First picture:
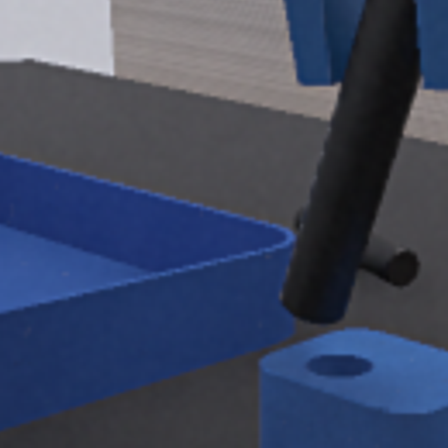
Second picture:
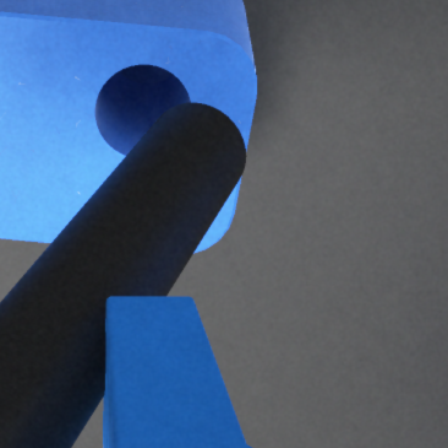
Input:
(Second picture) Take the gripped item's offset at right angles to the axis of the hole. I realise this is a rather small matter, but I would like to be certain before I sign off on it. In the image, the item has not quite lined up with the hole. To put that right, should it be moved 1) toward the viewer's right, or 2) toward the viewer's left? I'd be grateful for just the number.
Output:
2
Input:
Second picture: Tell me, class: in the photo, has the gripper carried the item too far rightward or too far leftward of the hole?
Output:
It has carried it too far rightward.
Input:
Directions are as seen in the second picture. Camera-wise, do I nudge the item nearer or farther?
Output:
nearer
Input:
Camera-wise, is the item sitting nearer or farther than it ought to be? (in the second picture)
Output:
farther
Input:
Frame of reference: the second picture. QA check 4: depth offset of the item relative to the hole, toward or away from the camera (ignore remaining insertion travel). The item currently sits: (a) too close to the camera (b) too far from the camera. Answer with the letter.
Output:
b
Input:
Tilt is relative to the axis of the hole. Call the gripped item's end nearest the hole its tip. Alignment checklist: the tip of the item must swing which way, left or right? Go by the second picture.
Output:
left
